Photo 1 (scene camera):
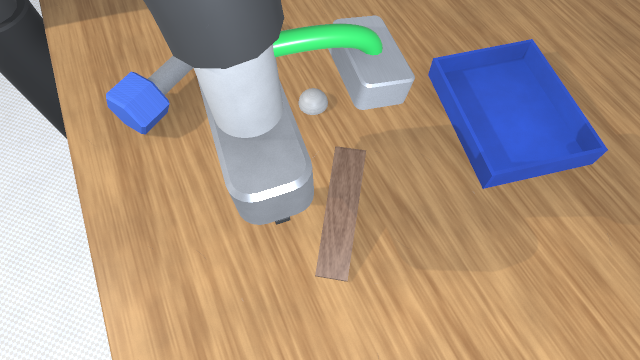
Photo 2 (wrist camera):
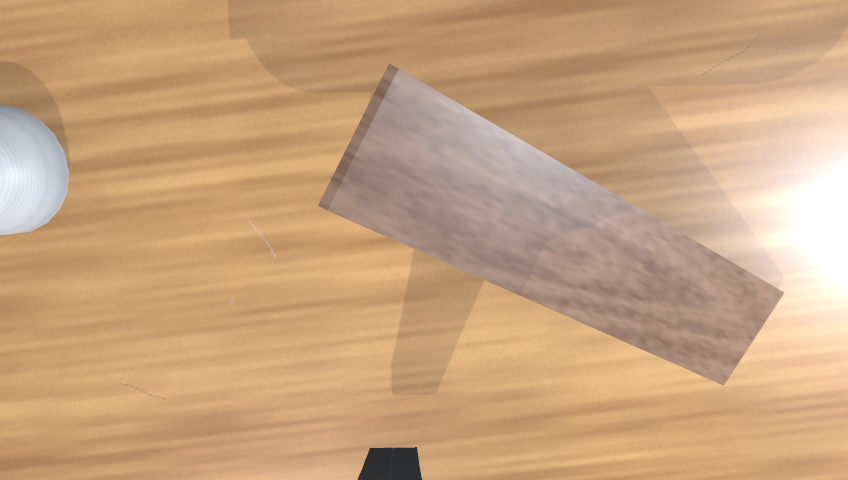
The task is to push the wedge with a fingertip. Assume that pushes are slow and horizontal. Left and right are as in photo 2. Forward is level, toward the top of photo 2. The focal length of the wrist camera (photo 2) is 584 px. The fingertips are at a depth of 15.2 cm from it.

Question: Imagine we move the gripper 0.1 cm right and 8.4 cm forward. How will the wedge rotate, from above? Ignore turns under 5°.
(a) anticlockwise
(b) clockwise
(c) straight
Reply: b
